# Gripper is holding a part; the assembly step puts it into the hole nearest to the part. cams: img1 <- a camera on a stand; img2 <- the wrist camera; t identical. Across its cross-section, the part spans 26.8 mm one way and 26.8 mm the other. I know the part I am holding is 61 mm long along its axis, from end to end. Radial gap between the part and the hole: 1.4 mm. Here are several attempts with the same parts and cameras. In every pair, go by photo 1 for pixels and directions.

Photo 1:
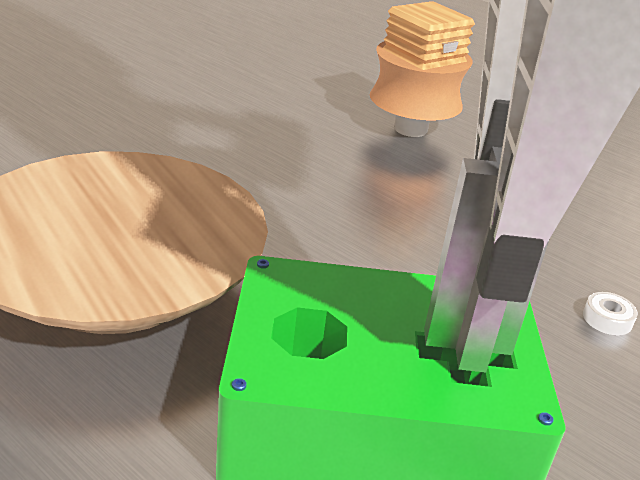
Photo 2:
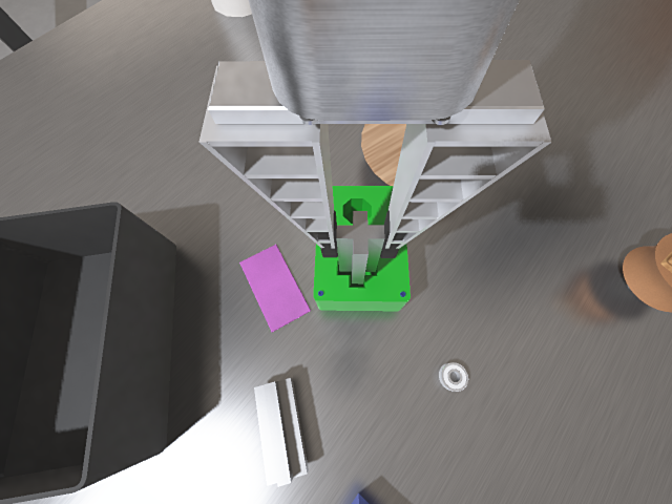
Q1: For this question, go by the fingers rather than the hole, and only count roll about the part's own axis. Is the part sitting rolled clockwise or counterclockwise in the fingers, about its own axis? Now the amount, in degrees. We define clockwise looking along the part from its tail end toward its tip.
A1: 0 degrees
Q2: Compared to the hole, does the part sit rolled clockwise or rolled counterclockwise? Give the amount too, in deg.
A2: 0 degrees
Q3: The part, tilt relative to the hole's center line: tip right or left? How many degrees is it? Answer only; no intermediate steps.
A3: 0 degrees
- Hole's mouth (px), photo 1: (465, 349)

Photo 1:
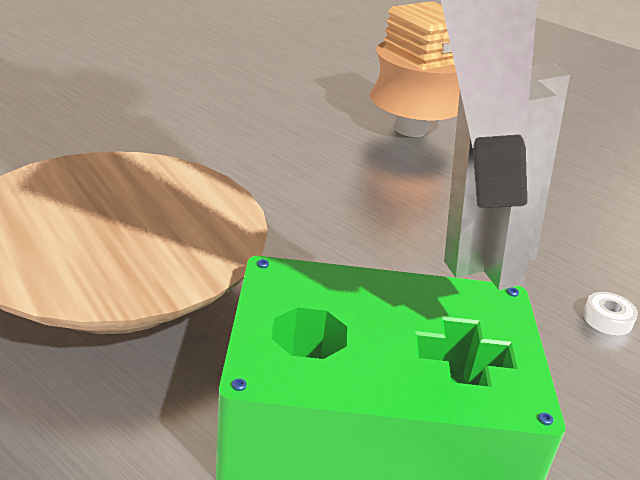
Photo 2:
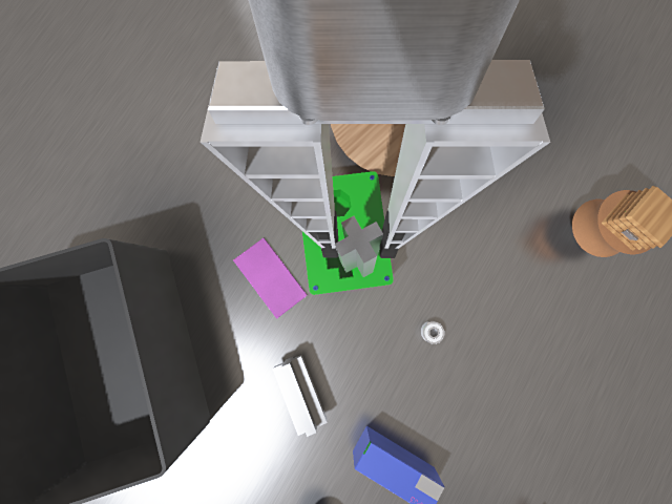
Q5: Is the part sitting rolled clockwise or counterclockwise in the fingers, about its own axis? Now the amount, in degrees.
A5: Counterclockwise, 29 degrees
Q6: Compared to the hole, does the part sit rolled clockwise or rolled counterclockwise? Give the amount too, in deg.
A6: Counterclockwise, 20 degrees
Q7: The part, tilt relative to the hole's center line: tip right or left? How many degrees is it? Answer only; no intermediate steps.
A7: Right, 6 degrees
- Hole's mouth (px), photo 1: (465, 349)

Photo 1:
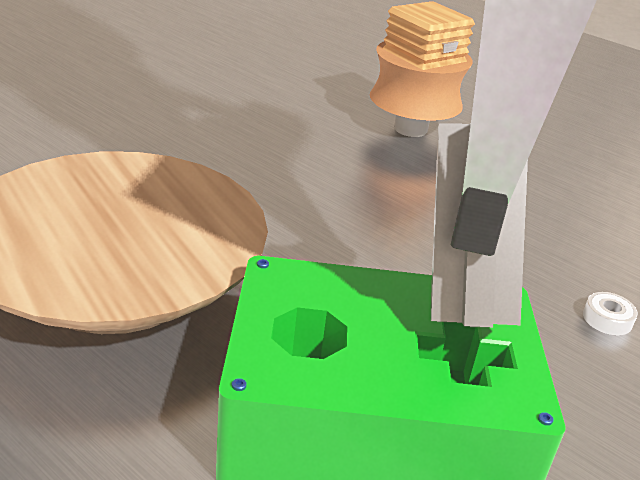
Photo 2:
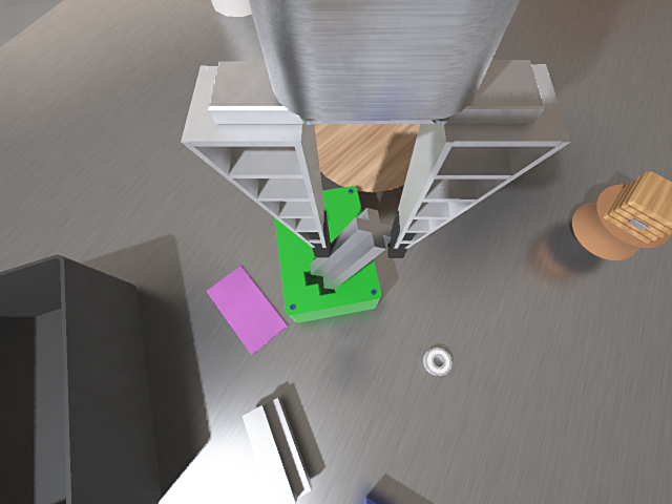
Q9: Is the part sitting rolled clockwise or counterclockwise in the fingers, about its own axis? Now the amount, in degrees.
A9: Counterclockwise, 9 degrees
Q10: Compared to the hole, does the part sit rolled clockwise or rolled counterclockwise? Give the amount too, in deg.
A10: Clockwise, 5 degrees
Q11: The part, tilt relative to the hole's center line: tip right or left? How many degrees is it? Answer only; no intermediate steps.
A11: Right, 13 degrees
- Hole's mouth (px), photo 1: (465, 349)

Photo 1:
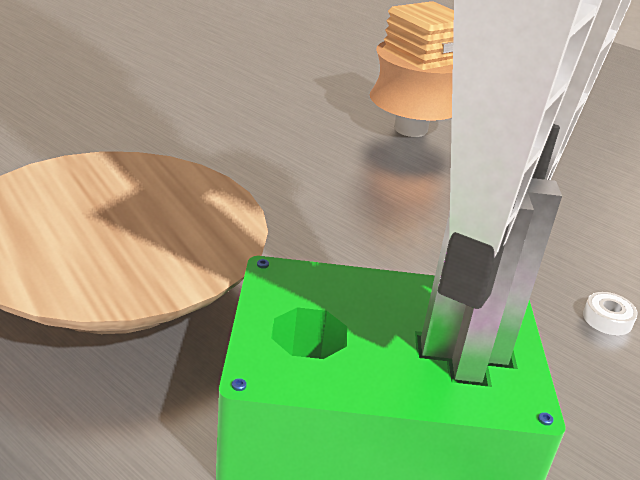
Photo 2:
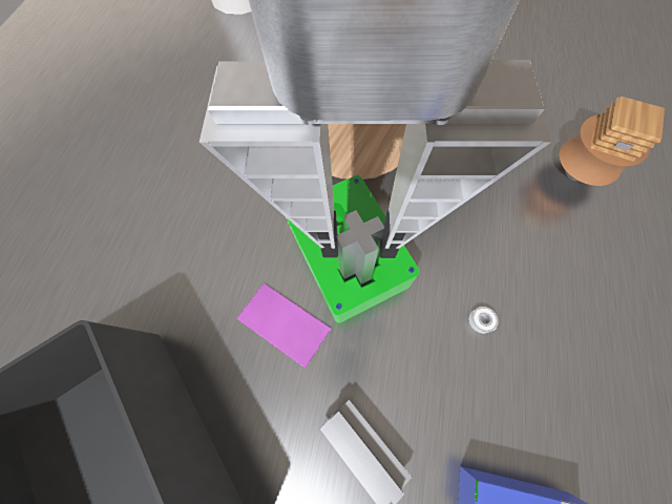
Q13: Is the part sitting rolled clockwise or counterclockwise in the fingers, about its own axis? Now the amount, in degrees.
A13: Counterclockwise, 28 degrees
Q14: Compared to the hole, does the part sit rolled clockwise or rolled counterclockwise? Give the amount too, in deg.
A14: 0 degrees
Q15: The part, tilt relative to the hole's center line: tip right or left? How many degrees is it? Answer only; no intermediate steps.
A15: 0 degrees
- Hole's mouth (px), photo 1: (465, 349)
